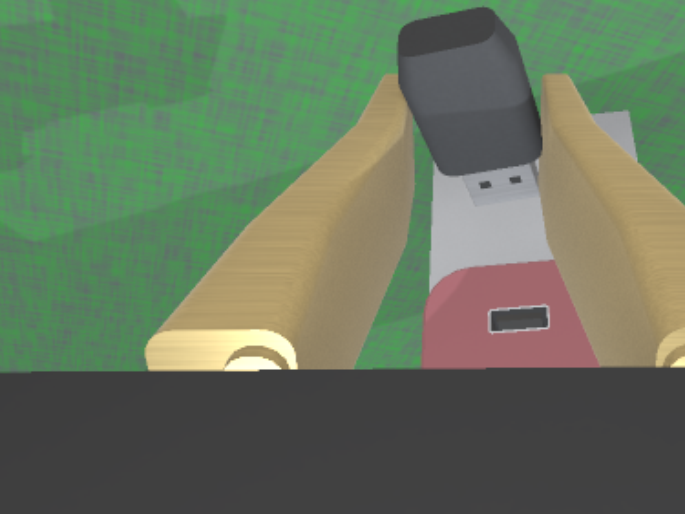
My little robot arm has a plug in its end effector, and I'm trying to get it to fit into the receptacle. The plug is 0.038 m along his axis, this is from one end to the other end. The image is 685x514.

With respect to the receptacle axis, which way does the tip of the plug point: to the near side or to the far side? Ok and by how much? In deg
3° to the near side
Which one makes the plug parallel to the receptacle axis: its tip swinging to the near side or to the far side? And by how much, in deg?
3° to the far side
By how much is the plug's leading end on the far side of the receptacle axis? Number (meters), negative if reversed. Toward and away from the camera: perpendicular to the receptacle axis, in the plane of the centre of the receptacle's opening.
0.003
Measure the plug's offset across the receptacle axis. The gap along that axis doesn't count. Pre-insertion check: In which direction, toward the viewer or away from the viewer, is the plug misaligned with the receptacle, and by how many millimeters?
Away from the viewer, 3 mm
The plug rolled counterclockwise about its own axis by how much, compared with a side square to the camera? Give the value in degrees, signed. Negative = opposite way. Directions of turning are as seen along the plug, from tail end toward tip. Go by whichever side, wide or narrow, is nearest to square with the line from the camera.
-15
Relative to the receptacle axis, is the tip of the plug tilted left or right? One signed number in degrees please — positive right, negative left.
6
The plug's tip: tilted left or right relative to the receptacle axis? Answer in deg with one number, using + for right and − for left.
6
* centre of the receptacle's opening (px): (518, 319)
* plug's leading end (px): (507, 192)
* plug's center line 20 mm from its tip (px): (478, 116)
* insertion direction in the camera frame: [0.13, 0.66, 0.74]
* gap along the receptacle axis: 0.041 m
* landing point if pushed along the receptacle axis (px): (529, 304)
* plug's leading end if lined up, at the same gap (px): (494, 208)
